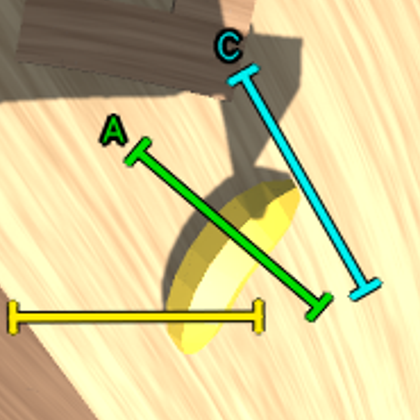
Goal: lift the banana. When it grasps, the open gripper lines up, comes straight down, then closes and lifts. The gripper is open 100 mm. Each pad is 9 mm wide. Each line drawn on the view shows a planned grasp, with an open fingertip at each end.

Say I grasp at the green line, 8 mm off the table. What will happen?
It's held firmly, and lifts cleanly.
